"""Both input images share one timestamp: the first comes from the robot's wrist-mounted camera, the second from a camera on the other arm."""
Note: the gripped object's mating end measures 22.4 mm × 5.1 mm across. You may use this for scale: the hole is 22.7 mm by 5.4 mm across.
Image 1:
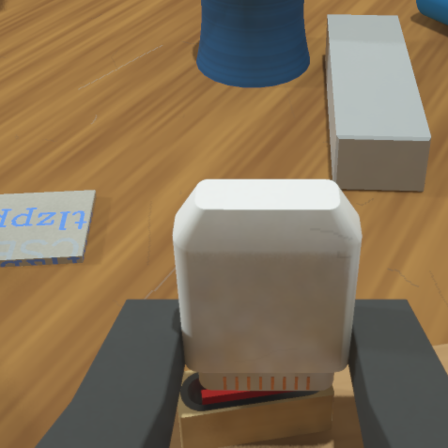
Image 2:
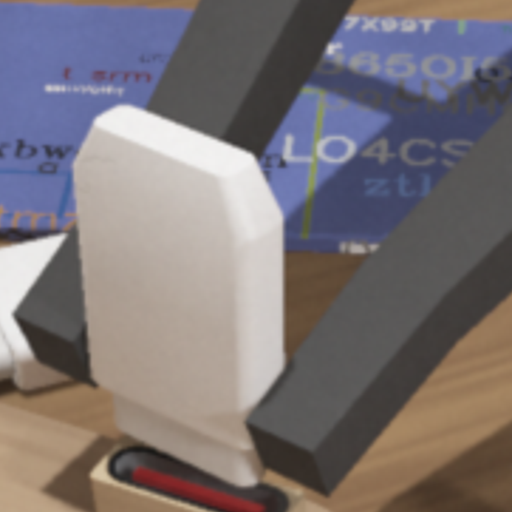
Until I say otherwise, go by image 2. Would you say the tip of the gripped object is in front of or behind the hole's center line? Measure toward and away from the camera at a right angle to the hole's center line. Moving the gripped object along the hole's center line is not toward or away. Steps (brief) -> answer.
Image 2: bottom at (189, 449), hole at (197, 484)
Image 1: bottom at (266, 377), hole at (254, 383)
Let g be the gap along the axis, d the offset away from image 2's camera, and s the offset to the right in image 2
s ≈ -0.5 mm
In image 2 it looks 4.4 mm out along the axis: 0.77 g + 0.64 d = 4.4
In image 1 it looks 0.9 mm out along the axis: 0.61 g - 0.6 d - 0.52 s = 0.9
Solving: g = 3.6 mm, d = 2.6 mm
Answer: Behind

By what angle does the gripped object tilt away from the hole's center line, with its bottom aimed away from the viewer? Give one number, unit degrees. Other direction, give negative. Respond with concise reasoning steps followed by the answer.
If it were straight, the gripped object would be seen about 51° from end-on
It's seen about 54° from end-on
Its back end leans 54 - 51 = 3° away from the viewer, so its bottom points toward the viewer
Answer: -3

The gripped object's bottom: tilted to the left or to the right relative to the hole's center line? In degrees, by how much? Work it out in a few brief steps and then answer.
Bottom at (189, 449)
30 mm back along its center line: (178, 231)
If it were straight, that would be at (168, 239)
The difference has a component of 11.3 px to the right
At about 8.83 px/mm, that's 11.3 / 8.83 = 1.3 mm
Its back end leans asin(1.3 / 30) = 2° that way, so its bottom points to the left
Answer: Left, 2°

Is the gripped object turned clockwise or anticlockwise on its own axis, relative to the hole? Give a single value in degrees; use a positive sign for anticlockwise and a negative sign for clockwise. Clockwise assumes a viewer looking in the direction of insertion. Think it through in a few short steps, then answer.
Across its bottom, its midline runs from (121, 417) to (259, 482)
Matched to the hole, that would run from (112, 424) to (267, 474)
So it's rolled about 10° clockwise
Answer: -10
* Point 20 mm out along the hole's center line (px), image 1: (253, 299)
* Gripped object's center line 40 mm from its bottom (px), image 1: (267, 199)
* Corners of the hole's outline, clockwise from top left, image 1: (187, 379), (314, 361), (321, 387), (189, 407)
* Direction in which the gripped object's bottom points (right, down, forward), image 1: [0.00, 0.83, 0.56]
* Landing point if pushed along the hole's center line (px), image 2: (191, 471)
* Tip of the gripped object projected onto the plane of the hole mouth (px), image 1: (266, 391)
